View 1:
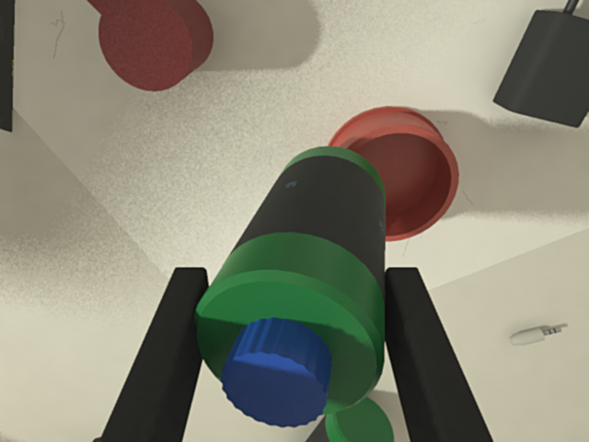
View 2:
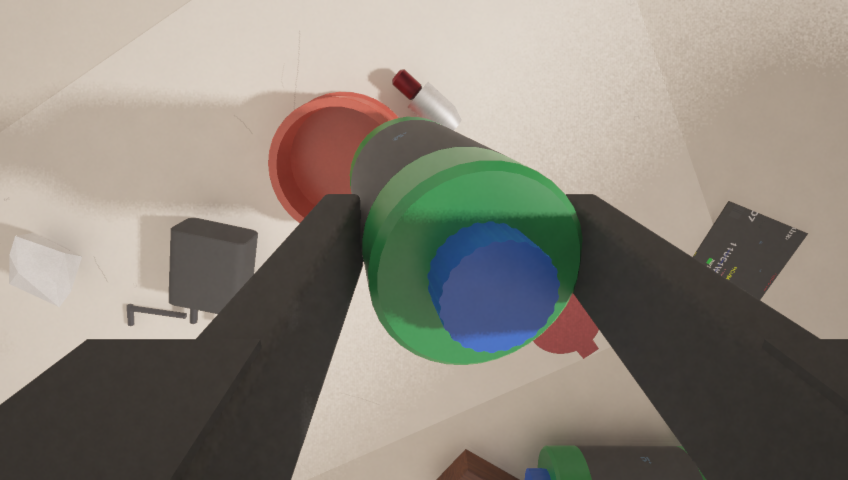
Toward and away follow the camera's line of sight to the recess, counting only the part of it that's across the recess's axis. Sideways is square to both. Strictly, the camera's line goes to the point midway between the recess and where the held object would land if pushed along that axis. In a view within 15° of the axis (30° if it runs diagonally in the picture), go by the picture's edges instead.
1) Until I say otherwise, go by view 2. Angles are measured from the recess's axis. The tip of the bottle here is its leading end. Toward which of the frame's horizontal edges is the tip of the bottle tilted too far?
Toward the top edge
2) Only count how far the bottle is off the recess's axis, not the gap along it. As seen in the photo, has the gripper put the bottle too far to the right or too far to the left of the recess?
It has put it too far to the right.
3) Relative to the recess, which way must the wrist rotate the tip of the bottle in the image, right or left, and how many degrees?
Right, 12 degrees
